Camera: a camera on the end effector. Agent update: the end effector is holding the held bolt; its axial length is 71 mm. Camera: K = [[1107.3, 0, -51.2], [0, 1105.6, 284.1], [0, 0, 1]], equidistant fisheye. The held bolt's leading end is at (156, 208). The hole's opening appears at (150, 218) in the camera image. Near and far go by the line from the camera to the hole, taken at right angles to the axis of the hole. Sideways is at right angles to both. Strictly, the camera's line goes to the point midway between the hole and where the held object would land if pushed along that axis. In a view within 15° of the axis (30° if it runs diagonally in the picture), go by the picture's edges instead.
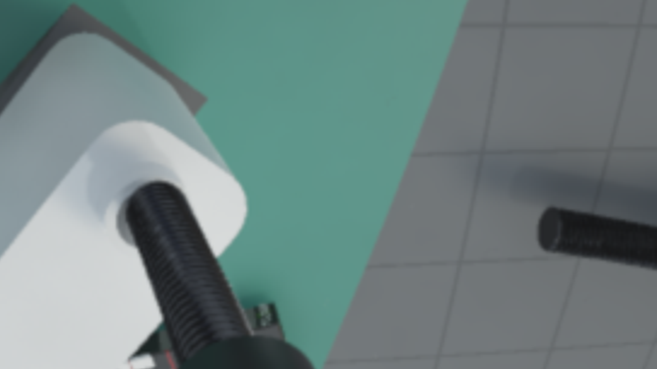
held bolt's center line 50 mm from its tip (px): (222, 365)
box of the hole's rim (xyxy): [115, 186, 184, 249]
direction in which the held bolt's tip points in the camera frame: [-0.03, -0.50, 0.87]
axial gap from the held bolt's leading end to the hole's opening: 3.5 mm
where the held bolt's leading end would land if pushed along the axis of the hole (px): (151, 199)
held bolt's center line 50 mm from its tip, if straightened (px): (235, 367)

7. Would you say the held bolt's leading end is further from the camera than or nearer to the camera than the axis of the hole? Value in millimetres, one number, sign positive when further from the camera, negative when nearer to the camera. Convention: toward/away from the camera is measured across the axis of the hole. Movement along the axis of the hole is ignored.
-3.5

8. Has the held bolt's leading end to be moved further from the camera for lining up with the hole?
yes

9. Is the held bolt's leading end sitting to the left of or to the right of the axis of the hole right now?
right

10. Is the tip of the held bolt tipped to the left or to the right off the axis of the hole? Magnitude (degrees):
right, 1.7 deg

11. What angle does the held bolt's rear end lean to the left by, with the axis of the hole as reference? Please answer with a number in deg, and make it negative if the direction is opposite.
1.7

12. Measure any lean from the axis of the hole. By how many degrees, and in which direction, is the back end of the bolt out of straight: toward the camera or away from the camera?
1.6°, toward the camera

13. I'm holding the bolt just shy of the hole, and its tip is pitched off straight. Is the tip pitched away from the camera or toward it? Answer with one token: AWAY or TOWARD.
AWAY
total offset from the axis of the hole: 3.9 mm
